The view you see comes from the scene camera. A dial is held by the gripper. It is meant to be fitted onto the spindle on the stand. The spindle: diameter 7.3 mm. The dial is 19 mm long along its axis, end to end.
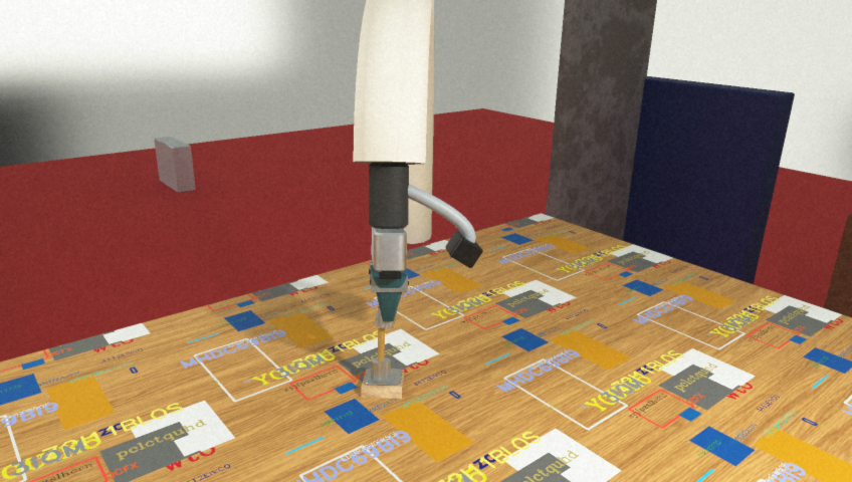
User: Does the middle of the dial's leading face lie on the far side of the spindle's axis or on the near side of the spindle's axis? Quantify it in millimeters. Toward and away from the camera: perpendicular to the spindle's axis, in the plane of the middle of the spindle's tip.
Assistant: Unclear from this view: probably between 10.0 mm to the near side and 6.0 mm to the far side. I'd look again from closer, or from another side.
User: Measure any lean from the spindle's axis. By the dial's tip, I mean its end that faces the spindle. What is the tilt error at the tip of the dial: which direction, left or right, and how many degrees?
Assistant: Left, 10.4°
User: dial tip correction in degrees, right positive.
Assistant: 10.4
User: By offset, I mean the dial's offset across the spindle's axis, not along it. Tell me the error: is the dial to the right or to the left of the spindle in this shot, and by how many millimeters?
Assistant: To the right, 2.5 millimeters
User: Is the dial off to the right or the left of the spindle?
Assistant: It's off to the right.
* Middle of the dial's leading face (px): [383, 325]
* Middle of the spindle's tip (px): [381, 328]
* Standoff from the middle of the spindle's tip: 3.2 mm
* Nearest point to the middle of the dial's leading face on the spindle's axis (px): [381, 325]
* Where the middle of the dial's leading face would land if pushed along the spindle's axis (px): [383, 328]
